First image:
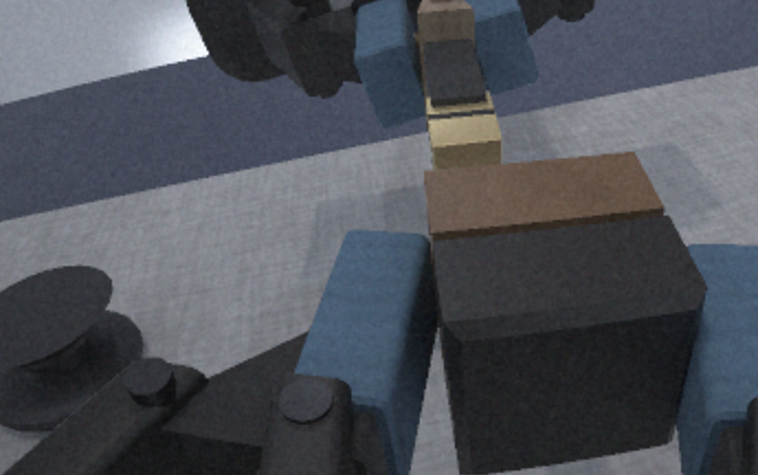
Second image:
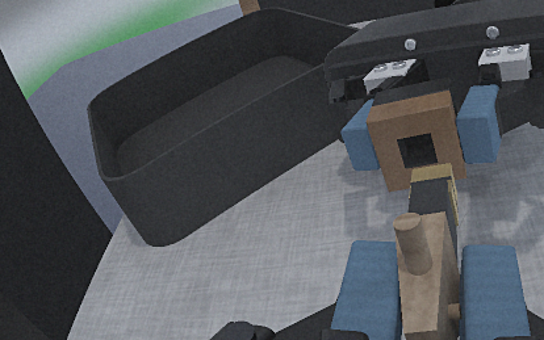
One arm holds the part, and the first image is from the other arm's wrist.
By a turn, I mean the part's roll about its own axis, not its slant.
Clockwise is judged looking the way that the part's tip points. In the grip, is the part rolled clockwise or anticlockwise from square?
anticlockwise
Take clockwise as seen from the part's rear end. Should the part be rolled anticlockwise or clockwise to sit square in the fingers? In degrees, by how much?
clockwise, 13 deg
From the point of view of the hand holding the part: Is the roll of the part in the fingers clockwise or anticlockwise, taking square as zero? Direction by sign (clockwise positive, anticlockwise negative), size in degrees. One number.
-13
